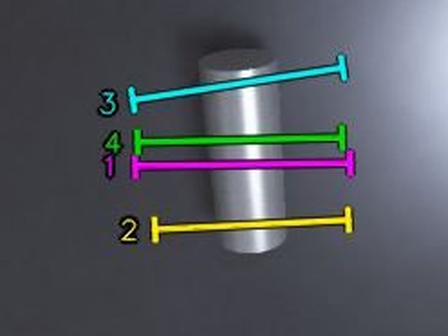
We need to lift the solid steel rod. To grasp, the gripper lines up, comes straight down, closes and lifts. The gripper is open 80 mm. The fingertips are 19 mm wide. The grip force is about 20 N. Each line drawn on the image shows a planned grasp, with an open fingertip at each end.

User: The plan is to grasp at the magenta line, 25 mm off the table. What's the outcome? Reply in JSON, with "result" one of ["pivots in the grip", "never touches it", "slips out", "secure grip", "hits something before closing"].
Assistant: {"result": "slips out"}
